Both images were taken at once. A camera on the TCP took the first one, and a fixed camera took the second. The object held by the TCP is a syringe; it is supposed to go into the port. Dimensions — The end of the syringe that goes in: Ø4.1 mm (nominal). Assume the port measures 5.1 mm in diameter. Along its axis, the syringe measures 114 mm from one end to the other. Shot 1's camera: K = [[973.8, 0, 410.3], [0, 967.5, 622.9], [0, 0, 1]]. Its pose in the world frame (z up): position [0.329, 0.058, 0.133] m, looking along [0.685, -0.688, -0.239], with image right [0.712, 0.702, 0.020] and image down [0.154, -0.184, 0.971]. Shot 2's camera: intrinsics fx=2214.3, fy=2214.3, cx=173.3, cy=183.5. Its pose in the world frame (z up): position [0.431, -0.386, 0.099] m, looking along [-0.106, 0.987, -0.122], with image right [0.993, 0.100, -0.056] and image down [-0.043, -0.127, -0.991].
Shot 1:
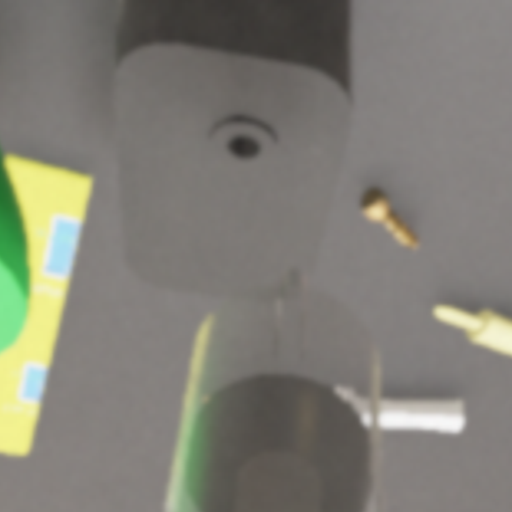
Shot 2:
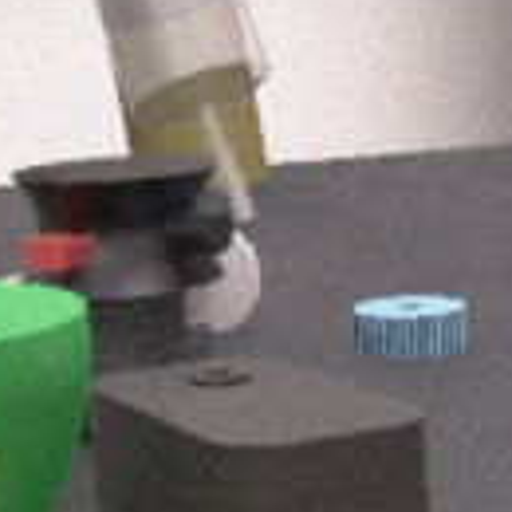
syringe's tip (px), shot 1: (294, 277)
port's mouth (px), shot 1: (243, 147)
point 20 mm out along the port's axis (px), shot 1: (241, 264)
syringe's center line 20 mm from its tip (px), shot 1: (288, 356)
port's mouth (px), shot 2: (219, 372)
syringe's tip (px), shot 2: (247, 222)
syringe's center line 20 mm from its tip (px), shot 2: (206, 107)
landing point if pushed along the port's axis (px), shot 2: (254, 363)
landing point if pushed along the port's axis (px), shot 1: (295, 144)

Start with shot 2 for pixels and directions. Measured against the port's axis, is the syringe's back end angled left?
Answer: yes

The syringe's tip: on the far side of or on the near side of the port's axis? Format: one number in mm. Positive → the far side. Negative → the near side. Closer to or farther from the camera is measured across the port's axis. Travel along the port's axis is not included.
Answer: +5.4

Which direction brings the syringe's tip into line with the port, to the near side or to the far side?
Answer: near side

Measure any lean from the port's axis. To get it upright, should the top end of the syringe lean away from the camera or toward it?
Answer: toward

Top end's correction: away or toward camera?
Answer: toward
